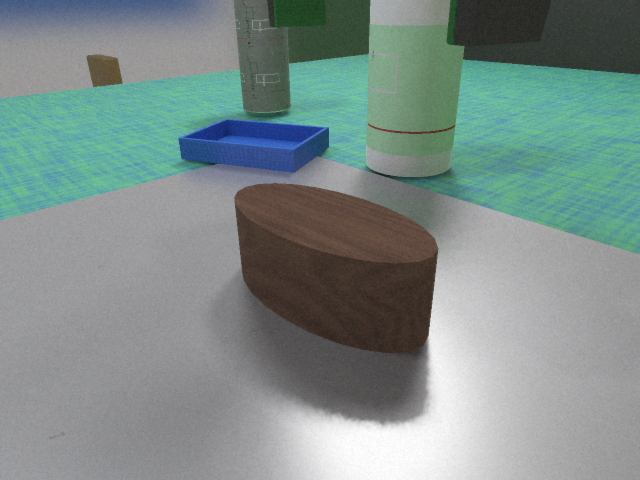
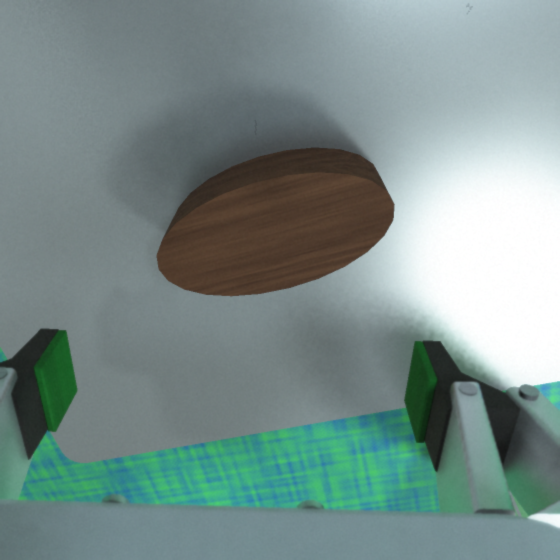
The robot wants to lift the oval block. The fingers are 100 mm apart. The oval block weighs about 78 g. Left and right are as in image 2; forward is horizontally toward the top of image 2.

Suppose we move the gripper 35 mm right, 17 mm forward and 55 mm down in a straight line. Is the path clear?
Yes.
